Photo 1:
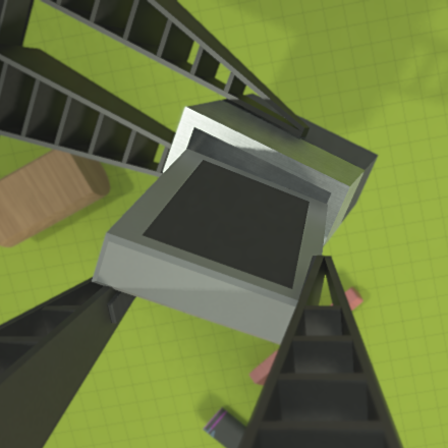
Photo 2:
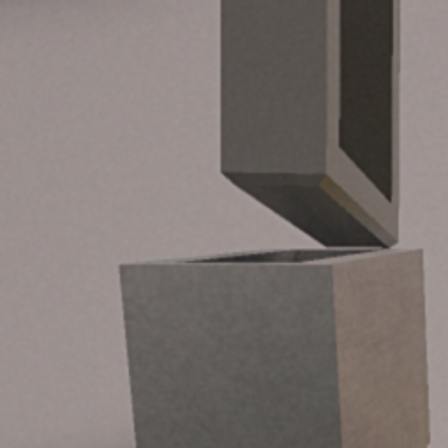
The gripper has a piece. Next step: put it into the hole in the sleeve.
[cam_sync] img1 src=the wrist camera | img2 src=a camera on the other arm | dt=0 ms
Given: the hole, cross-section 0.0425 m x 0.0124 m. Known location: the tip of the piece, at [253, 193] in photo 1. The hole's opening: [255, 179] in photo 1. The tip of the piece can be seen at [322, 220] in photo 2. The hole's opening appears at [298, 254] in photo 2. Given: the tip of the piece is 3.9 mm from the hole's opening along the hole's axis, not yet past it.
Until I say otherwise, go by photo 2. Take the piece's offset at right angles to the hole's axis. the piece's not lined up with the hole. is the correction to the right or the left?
to the left
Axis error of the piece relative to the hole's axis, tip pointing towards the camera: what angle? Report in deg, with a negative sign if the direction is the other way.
10
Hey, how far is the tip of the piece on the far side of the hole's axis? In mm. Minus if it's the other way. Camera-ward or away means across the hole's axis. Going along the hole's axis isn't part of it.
1
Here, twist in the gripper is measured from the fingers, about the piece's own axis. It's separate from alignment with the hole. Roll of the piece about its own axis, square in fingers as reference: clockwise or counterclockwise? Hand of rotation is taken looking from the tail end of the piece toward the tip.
Clockwise
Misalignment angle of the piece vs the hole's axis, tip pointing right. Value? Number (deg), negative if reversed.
-4
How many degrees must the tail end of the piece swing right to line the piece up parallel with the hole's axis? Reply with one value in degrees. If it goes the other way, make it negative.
-4
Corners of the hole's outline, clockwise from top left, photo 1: [194, 126], [331, 193], [315, 230], [180, 166]
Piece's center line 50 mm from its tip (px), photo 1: [222, 261]
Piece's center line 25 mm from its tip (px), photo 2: [323, 5]
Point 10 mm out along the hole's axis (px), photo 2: [292, 166]
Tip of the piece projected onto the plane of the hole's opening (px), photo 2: [324, 254]
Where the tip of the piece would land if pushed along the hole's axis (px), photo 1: [257, 190]
